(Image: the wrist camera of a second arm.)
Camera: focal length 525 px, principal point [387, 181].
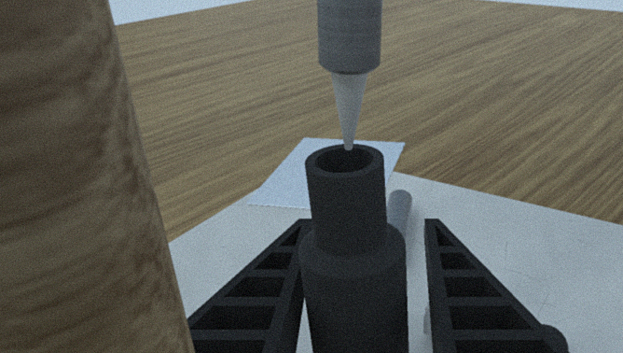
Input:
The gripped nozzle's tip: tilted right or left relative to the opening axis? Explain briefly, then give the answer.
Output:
Tip at [348, 148]
30 mm back along its center line: [349, 10]
If it were straight, that would be at [336, 9]
The difference has a component of 12.9 px right
At about 5.09 px/mm, that's 12.9 / 5.09 = 2.5 mm
Its tail end leans asin(2.5 / 30) = 5° that way, so its tip points left
Final answer: Left
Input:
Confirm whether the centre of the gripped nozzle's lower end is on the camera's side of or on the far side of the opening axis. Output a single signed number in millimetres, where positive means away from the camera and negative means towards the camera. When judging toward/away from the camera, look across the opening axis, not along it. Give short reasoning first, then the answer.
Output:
Tip at [348, 148], opening at [344, 159]
Gap along the axis ≈ 1.1 mm
Pushed straight in, it lands at [348, 153]
Its miss has a component of 6.1 px away from the camera
Scale that way ≈ 1.9 px/mm
Offset = 6.1 / 1.9 = 3.2 mm
Final answer: 3.2
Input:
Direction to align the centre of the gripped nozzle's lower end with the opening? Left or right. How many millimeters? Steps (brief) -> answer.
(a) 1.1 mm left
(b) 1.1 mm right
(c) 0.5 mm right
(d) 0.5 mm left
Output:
Tip at [348, 148], opening at [344, 159]
Gap along the axis ≈ 1.1 mm
Pushed straight in, it lands at [348, 153]
Its miss has a component of 5.0 px right
Scale that way ≈ 4.52 px/mm
Offset = 5.0 / 4.52 = 1.1 mm
Final answer: a
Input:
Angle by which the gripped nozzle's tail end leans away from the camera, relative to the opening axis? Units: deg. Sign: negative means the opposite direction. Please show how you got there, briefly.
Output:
If it were straight, the gripped nozzle would be seen about 66° from end-on
It's seen about 65° from end-on
Its tail end leans 66 - 65 = 1° towards the camera, so its tip points away from the camera
Final answer: -1
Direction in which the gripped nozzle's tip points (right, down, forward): [-0.04, 0.88, 0.48]
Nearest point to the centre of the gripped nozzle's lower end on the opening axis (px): [344, 155]
